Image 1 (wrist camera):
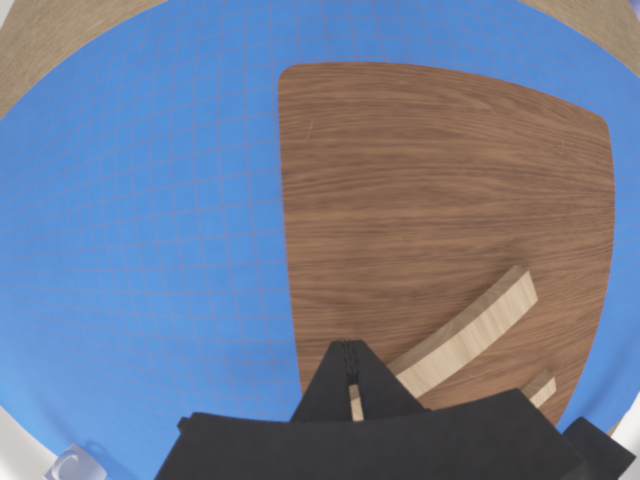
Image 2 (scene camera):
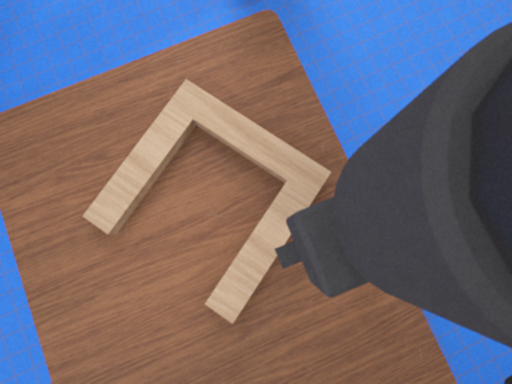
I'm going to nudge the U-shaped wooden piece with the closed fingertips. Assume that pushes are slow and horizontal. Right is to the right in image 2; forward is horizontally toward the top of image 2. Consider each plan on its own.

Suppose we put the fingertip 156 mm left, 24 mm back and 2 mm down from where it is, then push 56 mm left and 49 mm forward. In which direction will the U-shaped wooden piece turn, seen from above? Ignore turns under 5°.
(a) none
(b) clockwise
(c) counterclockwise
b

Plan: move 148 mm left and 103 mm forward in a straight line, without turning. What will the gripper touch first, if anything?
The U-shaped wooden piece

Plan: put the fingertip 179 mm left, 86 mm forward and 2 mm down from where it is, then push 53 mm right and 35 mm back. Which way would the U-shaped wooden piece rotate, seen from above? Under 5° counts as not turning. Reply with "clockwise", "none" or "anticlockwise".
none

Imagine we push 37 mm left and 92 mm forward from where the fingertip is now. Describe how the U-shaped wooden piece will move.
It slides, and turns counterclockwise by about 25° (seen from above).

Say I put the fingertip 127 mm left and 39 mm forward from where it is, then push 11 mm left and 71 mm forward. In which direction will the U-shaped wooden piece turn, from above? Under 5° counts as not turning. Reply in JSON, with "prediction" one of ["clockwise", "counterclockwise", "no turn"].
{"prediction": "clockwise"}

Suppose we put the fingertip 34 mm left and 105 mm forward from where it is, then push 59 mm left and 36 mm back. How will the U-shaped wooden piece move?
It slides, and turns counterclockwise by about 10° (seen from above).
